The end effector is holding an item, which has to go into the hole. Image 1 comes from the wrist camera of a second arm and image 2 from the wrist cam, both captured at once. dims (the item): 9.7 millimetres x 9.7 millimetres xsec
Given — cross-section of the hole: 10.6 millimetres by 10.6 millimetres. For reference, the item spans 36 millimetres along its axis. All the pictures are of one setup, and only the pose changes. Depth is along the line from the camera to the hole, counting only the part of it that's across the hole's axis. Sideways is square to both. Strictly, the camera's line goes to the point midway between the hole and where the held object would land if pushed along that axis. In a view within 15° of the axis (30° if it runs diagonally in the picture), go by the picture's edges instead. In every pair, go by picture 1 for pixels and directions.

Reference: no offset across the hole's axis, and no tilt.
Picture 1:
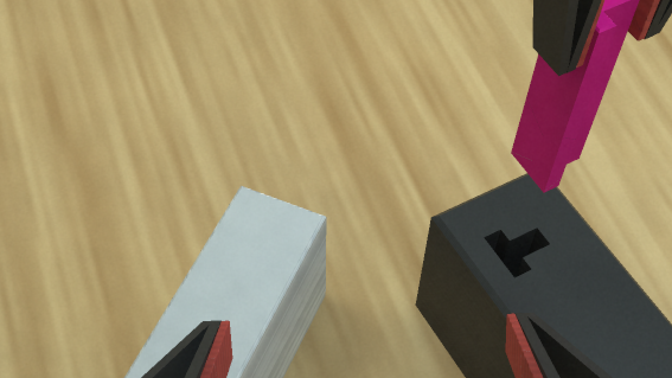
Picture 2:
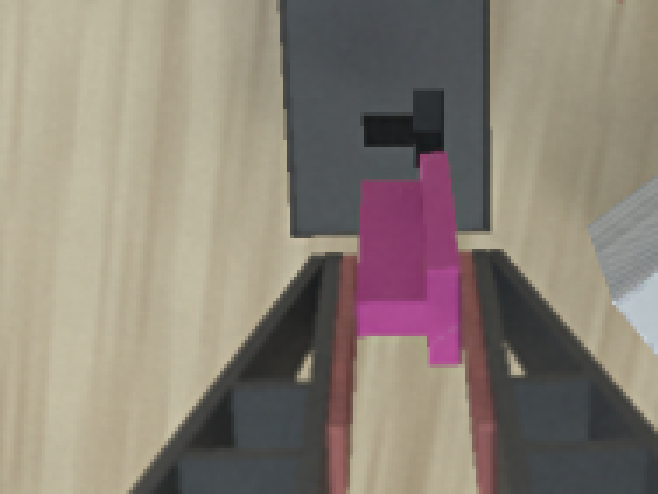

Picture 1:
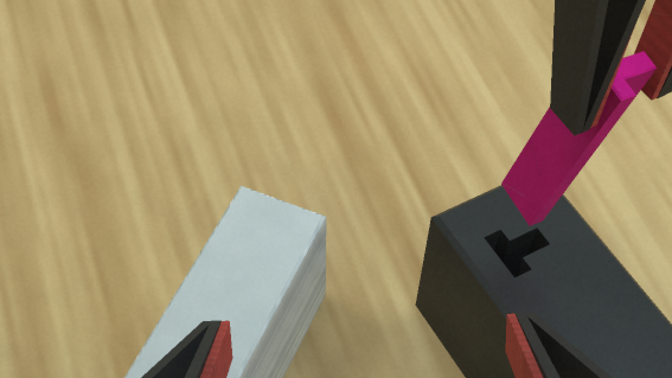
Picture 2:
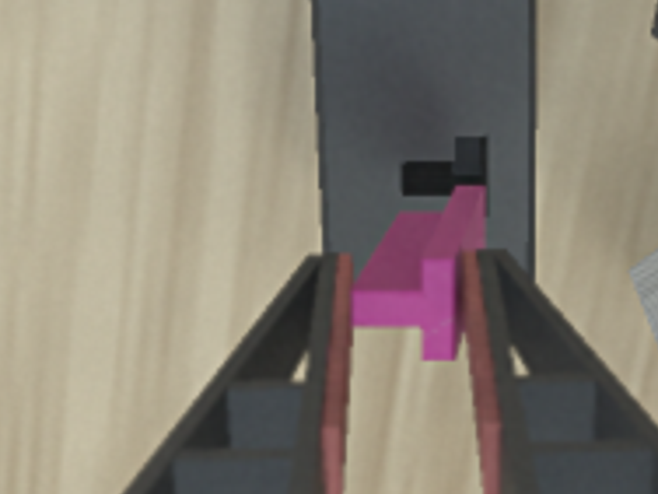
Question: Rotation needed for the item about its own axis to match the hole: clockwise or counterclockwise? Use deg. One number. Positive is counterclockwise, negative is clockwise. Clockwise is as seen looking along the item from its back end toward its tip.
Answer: 0
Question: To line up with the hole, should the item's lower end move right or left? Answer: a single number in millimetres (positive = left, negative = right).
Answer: -0.5
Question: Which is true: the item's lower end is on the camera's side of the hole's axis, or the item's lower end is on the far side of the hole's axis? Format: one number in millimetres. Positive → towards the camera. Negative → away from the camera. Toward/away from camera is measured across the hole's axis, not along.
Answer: -1.4
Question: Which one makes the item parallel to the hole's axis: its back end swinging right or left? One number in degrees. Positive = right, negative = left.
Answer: -11
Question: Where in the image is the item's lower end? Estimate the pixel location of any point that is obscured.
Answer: [535, 197]
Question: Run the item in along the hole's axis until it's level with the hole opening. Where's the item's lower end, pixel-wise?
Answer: [521, 240]
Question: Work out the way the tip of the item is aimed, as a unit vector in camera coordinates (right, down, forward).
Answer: [-0.21, 0.44, 0.88]

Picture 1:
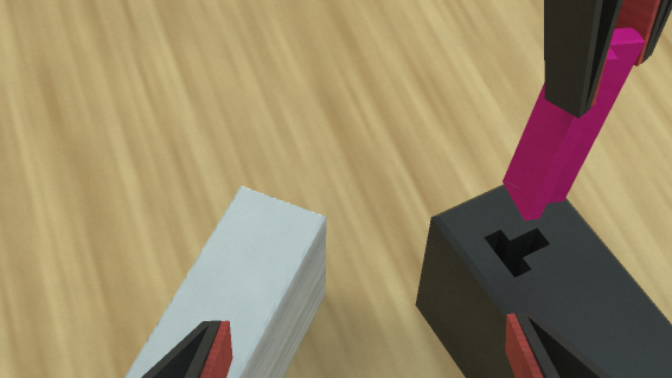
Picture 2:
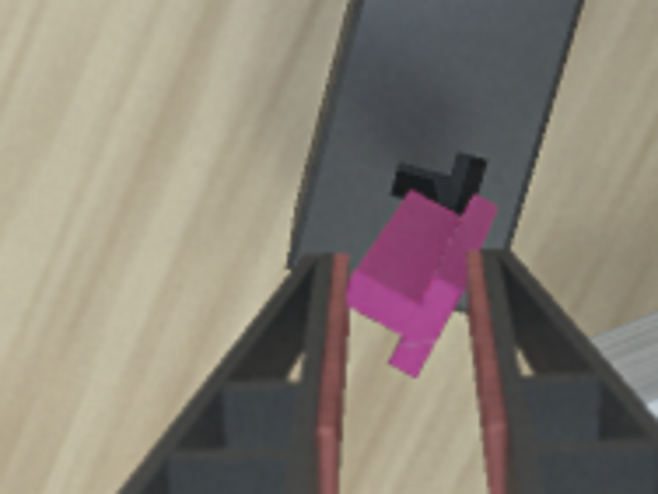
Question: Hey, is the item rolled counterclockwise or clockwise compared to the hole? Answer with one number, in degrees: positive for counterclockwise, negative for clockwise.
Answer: -11
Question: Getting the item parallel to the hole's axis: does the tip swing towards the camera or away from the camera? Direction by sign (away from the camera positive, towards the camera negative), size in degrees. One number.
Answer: +9
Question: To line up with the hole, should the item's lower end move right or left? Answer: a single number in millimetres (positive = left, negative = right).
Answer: -0.3
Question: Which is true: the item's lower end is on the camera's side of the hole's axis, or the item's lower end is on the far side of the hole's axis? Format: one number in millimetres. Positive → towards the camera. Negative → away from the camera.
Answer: -0.3
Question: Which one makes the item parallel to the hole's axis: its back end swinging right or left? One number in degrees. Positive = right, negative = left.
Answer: -5
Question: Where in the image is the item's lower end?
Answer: [536, 198]
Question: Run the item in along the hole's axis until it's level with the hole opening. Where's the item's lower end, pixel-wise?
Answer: [520, 245]
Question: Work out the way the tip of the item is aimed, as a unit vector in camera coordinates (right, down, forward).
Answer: [-0.17, 0.59, 0.79]

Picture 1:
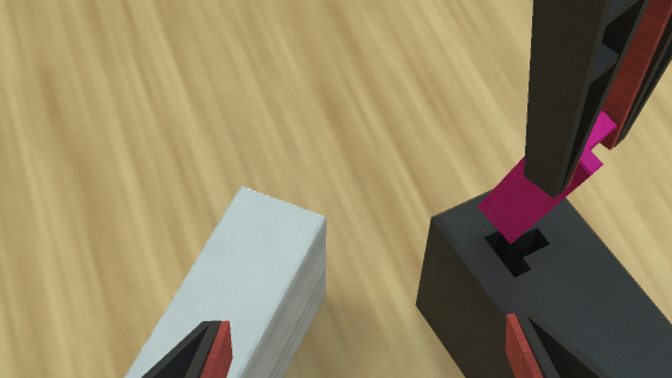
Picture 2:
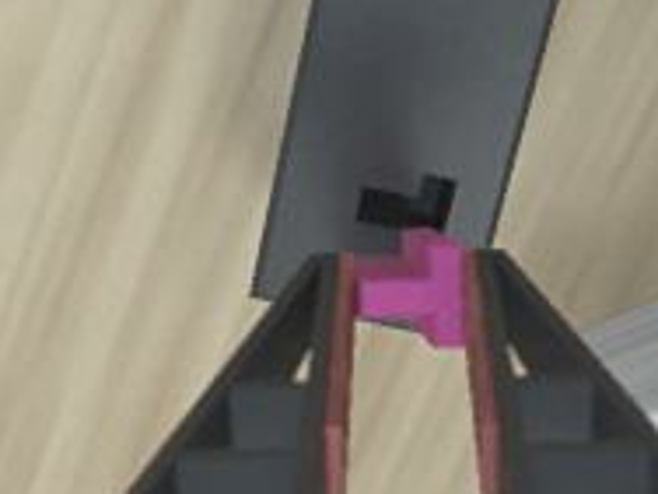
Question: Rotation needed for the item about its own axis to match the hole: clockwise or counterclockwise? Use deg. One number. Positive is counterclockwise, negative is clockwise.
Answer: -14
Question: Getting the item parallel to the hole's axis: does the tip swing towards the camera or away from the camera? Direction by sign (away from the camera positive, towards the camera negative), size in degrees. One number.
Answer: -12
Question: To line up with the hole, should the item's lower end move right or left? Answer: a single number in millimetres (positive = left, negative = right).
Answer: -4.1
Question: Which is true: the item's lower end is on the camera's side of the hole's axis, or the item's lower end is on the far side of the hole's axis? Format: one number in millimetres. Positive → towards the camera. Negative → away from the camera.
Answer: -4.2
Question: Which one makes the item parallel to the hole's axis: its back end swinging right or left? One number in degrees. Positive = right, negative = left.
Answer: -14
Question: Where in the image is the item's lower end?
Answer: [510, 211]
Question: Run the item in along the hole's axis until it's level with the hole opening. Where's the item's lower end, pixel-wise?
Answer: [506, 223]
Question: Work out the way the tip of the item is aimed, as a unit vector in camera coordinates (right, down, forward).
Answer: [-0.19, 0.23, 0.95]
